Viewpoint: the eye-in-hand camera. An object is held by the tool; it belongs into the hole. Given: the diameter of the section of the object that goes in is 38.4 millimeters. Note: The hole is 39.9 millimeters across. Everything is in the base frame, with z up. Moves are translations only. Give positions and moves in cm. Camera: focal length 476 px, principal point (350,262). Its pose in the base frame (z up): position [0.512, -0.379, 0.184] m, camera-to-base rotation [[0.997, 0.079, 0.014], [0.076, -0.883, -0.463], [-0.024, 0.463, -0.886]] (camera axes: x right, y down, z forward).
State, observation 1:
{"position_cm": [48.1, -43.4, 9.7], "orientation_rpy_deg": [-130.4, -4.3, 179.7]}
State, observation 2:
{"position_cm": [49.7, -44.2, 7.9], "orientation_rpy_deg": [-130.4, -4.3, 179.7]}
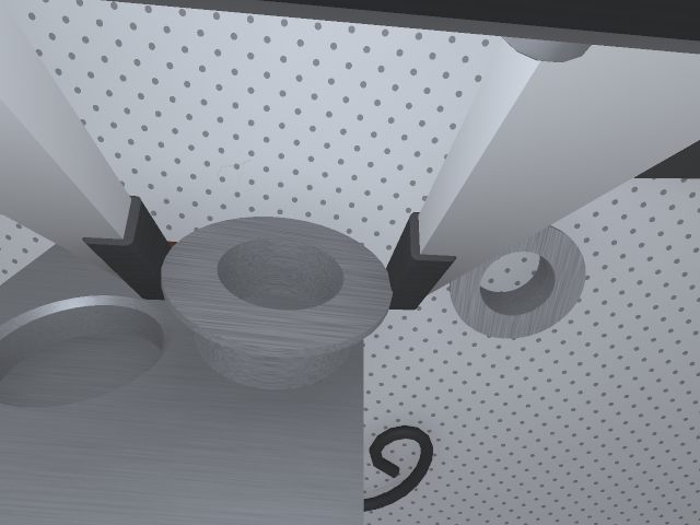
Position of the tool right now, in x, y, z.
[49.7, -44.2, 7.9]
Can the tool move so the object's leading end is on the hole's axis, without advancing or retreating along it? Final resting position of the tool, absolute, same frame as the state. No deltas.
[44.9, -44.1, 8.2]
